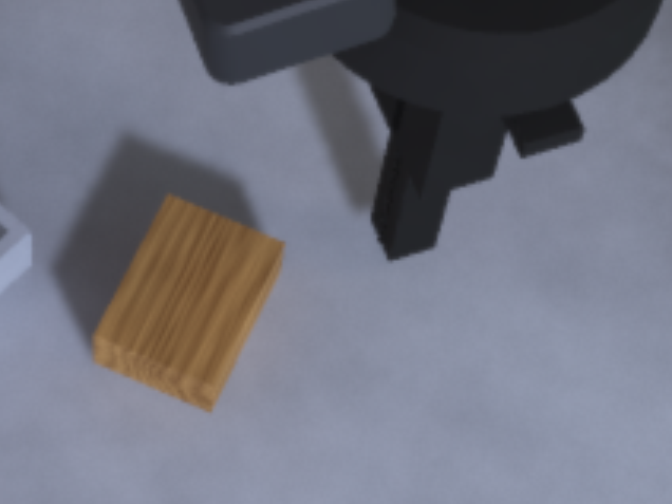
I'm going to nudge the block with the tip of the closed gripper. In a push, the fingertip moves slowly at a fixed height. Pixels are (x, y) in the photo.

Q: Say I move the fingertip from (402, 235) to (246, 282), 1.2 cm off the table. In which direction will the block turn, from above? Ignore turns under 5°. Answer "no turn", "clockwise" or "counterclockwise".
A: counterclockwise
